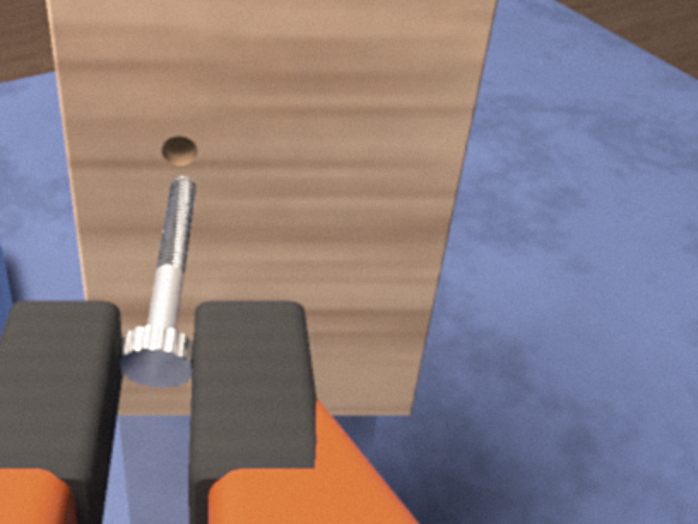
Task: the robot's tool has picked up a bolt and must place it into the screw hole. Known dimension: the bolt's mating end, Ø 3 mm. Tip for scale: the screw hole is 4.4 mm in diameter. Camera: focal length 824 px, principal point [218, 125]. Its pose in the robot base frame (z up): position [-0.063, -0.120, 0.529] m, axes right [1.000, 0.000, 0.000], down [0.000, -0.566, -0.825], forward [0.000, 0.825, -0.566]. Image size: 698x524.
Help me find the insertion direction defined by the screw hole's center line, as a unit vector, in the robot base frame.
[0.00, 1.00, 0.00]
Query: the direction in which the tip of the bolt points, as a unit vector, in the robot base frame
[0.08, 0.98, 0.16]
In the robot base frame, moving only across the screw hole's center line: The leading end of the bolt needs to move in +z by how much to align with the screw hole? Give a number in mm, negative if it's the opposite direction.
-0.6
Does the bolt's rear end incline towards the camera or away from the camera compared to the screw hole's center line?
Away
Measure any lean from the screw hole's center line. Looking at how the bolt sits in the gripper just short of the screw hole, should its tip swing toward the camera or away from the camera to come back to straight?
Its tip should swing 10° away from the camera.
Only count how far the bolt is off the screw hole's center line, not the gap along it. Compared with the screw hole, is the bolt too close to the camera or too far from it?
Too close
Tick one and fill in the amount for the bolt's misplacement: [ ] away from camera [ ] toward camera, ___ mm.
Toward camera, 0.6 mm
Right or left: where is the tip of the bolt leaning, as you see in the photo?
right
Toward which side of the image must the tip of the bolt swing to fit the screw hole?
Left
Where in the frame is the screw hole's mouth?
[179, 150]
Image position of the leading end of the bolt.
[183, 184]
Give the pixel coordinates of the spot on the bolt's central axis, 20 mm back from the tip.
[160, 338]
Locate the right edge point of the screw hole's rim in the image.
[197, 151]
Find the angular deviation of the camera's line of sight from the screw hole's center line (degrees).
36°
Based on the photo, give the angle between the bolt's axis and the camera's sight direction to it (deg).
48°
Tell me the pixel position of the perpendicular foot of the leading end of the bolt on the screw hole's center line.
[177, 188]
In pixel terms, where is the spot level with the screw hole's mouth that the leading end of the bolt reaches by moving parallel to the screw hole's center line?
[185, 146]
